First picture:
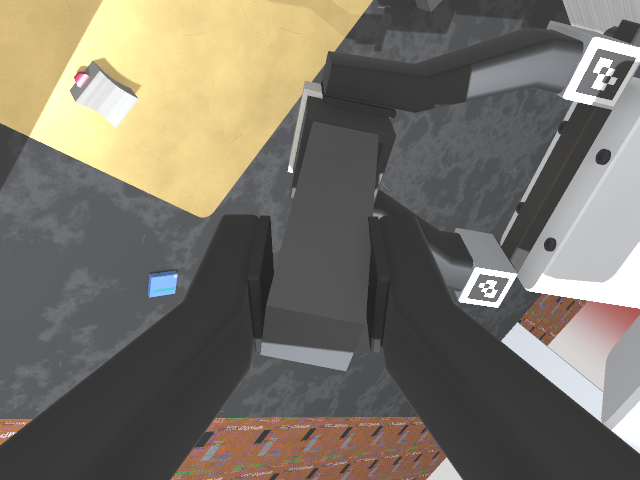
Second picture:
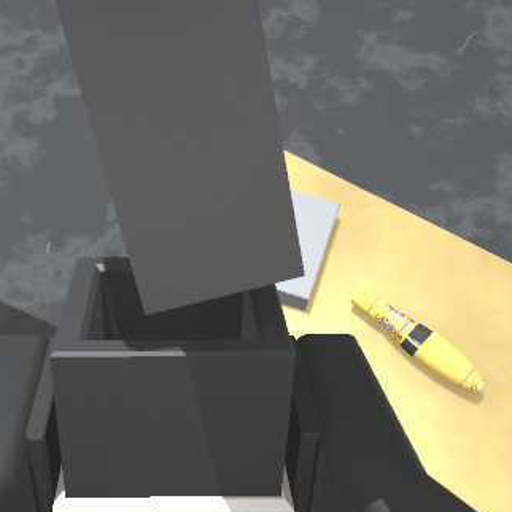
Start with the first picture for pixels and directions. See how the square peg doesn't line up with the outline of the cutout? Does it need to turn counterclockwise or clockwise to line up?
clockwise

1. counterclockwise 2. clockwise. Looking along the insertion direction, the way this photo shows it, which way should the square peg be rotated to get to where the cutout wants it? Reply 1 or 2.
2

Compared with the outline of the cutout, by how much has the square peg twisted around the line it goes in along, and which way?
Anticlockwise, 2.8°.

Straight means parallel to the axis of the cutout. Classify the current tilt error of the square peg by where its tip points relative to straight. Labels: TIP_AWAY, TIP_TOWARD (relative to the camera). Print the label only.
TIP_TOWARD

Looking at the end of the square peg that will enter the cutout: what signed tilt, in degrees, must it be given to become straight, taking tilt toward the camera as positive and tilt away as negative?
-11.7°

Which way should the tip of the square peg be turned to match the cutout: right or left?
Left

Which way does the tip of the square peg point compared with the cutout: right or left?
Right

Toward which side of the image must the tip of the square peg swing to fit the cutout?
Left

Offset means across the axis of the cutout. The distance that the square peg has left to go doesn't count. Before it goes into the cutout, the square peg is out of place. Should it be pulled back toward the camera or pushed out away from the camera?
Pushed out

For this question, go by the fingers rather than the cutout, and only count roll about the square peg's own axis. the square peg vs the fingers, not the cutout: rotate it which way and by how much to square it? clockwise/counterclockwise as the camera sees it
counterclockwise, 8.4°
